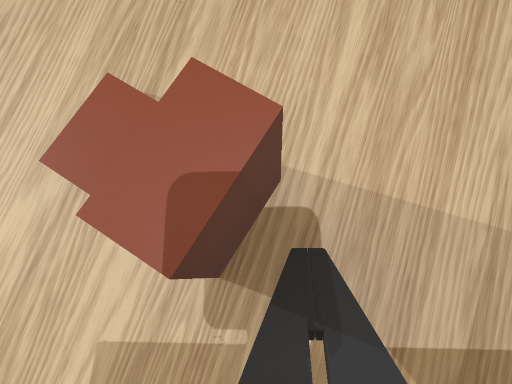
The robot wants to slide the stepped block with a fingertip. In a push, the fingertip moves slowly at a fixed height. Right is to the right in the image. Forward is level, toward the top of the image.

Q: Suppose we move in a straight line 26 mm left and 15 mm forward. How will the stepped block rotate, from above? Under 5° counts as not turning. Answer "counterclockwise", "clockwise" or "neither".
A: neither

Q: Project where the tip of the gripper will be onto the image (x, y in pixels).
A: [231, 210]

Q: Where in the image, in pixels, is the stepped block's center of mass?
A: [184, 180]
